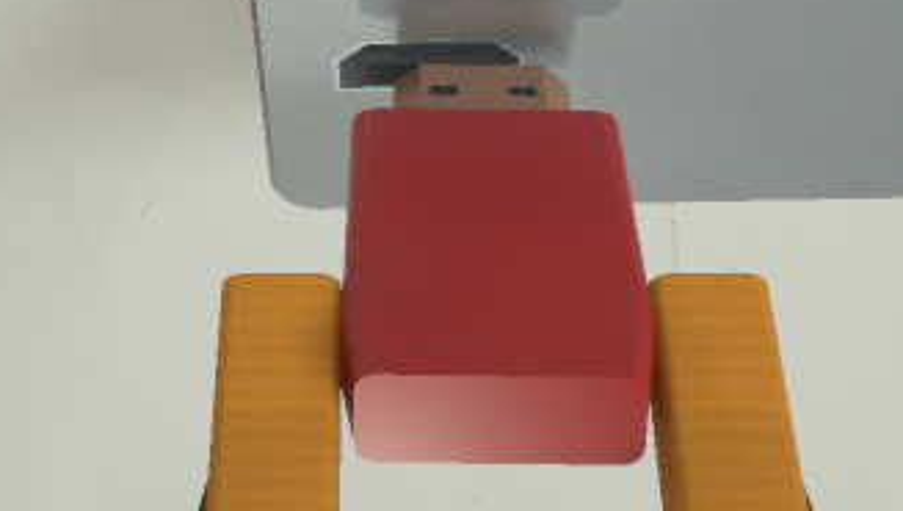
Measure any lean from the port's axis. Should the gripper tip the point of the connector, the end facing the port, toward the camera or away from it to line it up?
Toward the camera
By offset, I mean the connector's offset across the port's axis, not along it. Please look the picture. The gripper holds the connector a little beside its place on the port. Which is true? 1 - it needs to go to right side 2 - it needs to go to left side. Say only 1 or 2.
2
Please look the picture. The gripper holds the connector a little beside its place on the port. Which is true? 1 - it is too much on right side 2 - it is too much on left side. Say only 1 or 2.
1
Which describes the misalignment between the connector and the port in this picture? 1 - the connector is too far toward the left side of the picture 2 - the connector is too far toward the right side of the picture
2
